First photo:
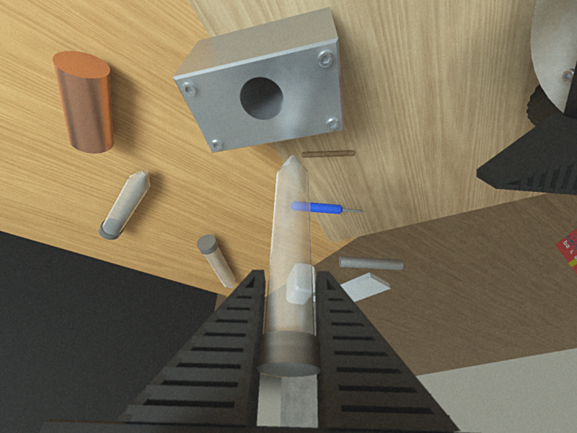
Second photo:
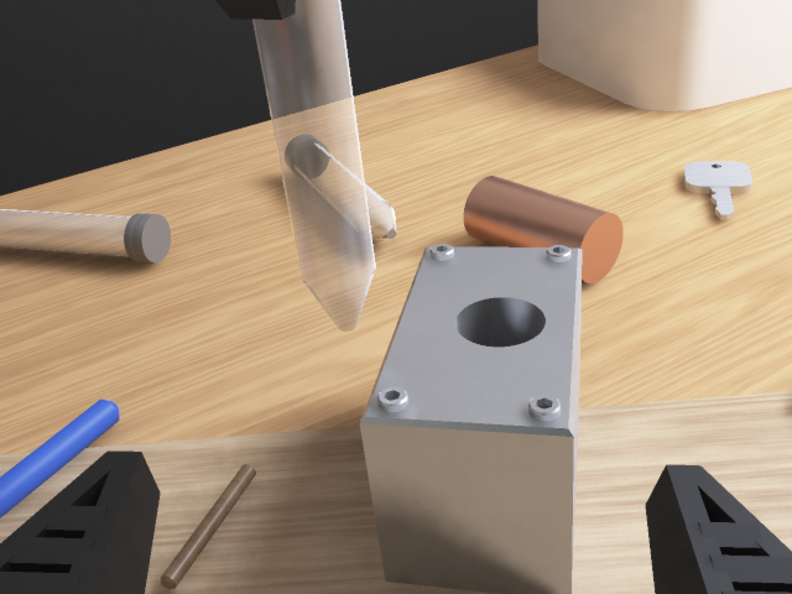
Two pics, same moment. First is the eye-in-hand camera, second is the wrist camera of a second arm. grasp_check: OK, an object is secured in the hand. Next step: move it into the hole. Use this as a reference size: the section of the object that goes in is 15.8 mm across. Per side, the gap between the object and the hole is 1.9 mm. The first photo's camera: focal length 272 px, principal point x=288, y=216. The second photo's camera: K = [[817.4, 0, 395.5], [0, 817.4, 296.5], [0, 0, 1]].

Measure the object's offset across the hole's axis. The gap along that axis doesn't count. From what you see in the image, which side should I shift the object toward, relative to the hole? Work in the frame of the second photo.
The right
